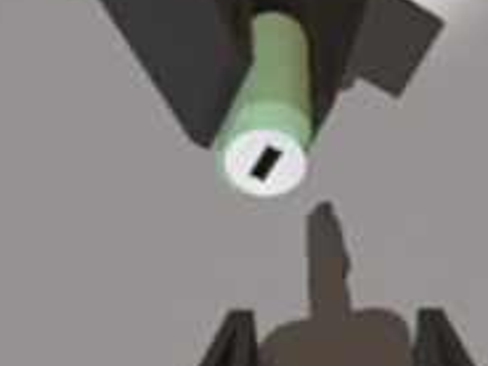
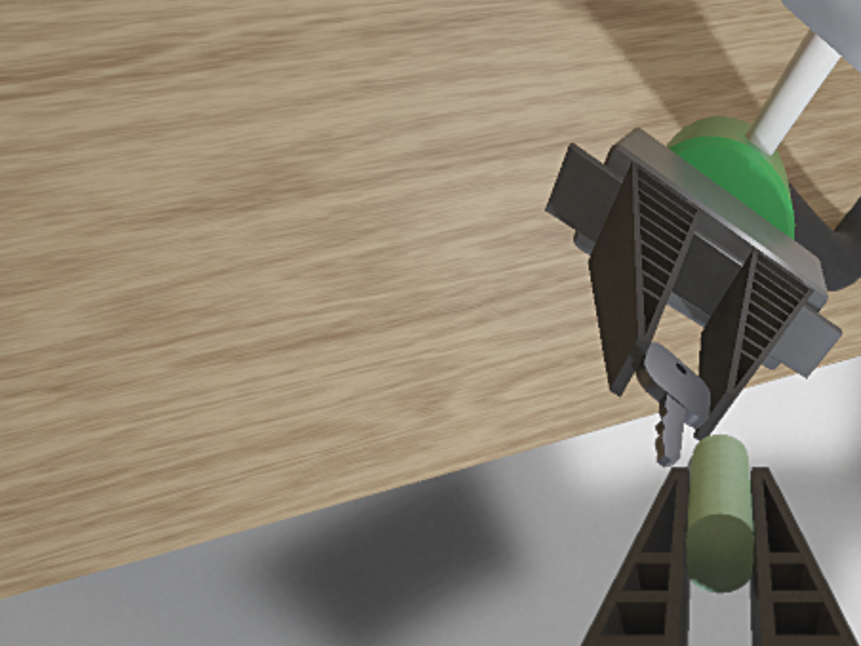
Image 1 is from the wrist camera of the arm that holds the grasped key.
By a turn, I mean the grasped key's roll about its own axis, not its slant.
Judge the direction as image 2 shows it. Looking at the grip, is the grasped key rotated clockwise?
Yes
